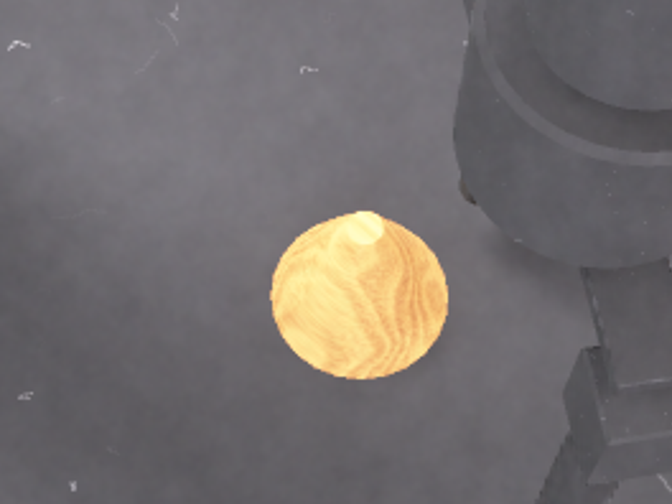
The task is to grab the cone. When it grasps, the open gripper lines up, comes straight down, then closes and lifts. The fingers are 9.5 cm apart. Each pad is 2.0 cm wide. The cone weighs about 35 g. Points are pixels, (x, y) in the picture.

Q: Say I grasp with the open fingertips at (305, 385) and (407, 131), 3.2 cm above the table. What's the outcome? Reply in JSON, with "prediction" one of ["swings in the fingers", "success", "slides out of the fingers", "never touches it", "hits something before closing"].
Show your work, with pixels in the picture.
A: Way in: clear.
The fingers overlap it by 2.1 cm from their tips.
Width at the pads: 2.9 cm
Once gripped, the pads press on it about 25° from head-on.
Weight: about 35 g
Center of mass: (361, 275), 0.1 cm horizontally from the middle of where it's gripped
The pads can hold that.
Answer: {"prediction": "success"}
